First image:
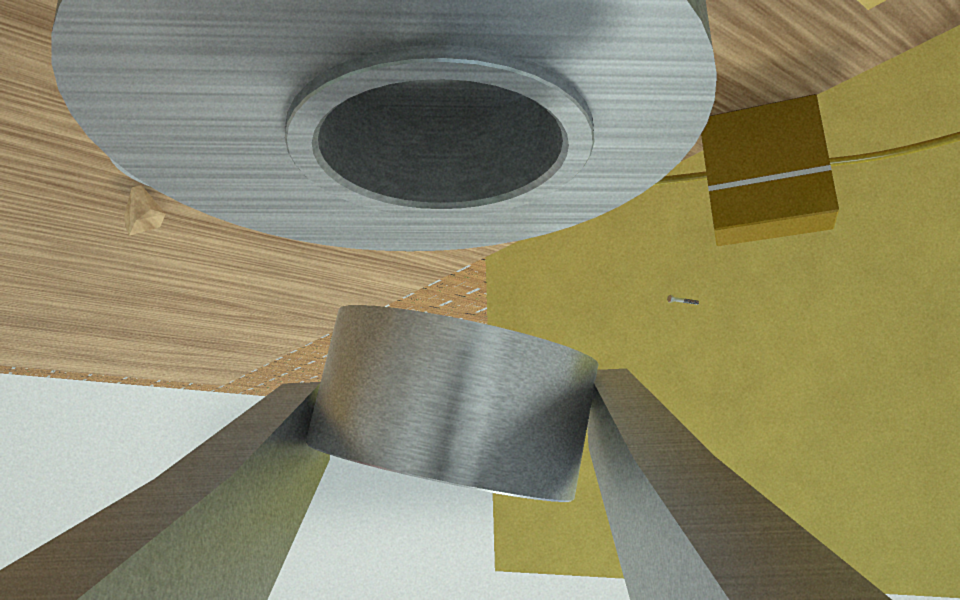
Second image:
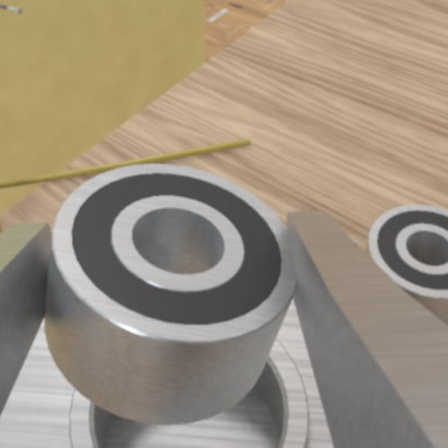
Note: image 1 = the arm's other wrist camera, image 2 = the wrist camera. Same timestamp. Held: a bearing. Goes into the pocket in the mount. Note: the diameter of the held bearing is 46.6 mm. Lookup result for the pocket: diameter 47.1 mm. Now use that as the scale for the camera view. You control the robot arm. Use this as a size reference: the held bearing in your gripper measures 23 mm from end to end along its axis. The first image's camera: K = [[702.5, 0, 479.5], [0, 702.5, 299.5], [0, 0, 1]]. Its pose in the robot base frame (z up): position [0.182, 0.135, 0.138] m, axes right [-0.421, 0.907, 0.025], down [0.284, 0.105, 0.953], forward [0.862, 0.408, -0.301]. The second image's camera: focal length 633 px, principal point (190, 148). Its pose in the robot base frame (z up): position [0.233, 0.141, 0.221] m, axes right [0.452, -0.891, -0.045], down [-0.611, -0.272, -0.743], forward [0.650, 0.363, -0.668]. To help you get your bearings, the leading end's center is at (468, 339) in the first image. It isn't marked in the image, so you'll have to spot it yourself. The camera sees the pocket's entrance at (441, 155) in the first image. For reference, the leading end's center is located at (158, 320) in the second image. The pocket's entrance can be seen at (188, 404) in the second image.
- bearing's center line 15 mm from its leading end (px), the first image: (450, 422)
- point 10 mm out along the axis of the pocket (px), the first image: (442, 202)
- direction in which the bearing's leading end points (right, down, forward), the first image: [0.20, -0.96, 0.17]
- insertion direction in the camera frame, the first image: [-0.03, -0.95, 0.30]
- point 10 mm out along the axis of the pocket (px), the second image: (186, 384)
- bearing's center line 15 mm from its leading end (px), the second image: (171, 269)
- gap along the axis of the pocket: 37.0 mm
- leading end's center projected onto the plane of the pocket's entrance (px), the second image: (170, 404)
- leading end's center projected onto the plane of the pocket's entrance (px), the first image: (464, 154)
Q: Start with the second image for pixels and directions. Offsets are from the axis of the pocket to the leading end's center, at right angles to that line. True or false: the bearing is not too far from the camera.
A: False
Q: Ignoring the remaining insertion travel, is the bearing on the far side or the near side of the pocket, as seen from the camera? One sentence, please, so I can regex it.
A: It is on the far side.
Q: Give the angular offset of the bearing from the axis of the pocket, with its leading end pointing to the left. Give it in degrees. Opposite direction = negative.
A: 14.3
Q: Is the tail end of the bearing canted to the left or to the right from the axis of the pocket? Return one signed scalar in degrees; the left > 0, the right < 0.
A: -14.3
